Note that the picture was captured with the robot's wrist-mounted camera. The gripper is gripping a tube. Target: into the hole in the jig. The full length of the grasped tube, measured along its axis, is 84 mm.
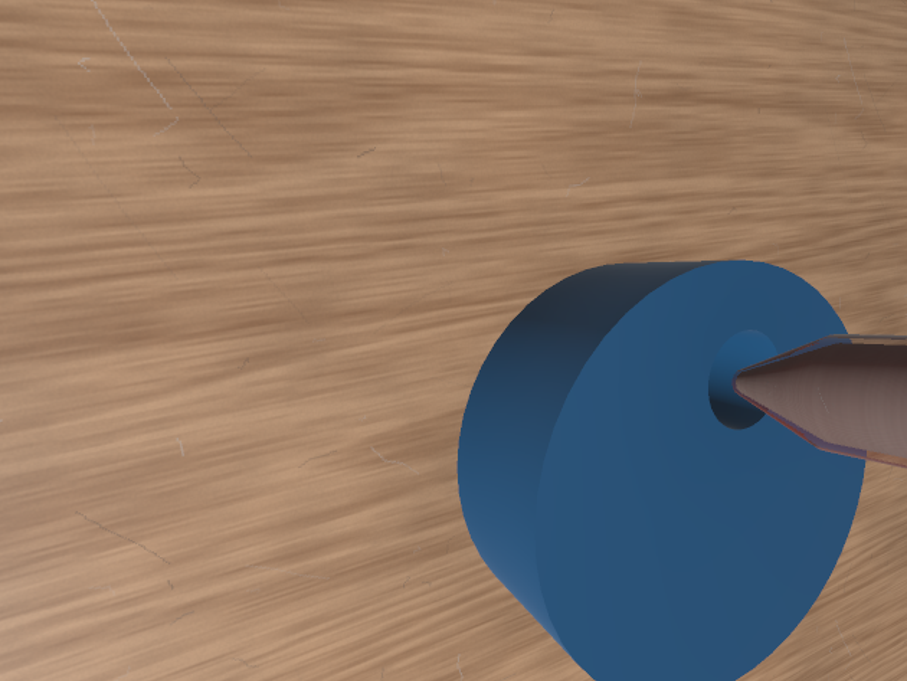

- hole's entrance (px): x=745, y=380
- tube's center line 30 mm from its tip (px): x=856, y=395
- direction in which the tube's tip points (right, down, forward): [-0.38, -0.04, 0.92]
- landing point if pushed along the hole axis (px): x=735, y=380
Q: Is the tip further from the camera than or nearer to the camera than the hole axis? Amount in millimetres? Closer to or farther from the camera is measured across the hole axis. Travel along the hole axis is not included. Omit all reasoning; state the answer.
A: nearer, 4.0 mm
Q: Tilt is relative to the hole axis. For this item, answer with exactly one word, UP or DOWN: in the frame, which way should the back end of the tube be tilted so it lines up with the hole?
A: DOWN
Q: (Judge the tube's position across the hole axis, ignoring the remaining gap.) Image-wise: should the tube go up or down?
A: Up
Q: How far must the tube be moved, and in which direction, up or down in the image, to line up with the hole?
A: 0.7 mm up
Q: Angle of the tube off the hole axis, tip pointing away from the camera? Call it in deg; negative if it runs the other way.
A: 1
